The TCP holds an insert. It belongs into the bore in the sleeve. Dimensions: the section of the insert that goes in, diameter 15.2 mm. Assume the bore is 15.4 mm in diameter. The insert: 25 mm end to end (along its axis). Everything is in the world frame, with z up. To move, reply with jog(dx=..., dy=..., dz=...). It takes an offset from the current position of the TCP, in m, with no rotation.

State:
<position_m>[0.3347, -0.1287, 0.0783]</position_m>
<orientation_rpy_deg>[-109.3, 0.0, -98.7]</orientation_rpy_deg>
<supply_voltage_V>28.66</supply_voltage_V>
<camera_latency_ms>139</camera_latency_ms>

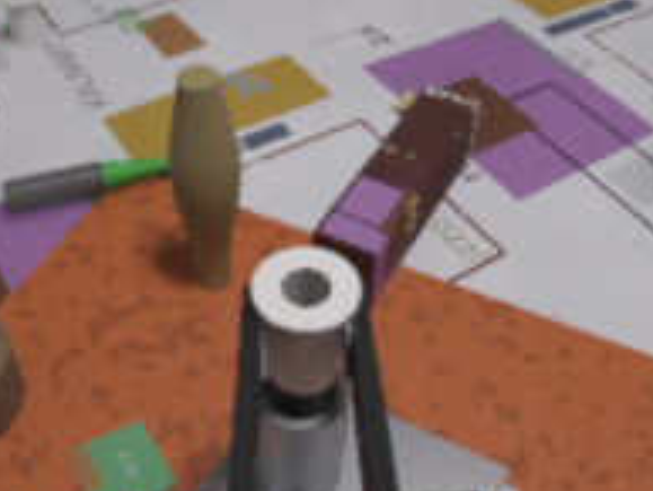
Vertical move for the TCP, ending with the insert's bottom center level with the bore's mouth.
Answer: jog(dx=0.0000, dy=0.0000, dz=-0.0079)

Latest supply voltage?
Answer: 28.66 V
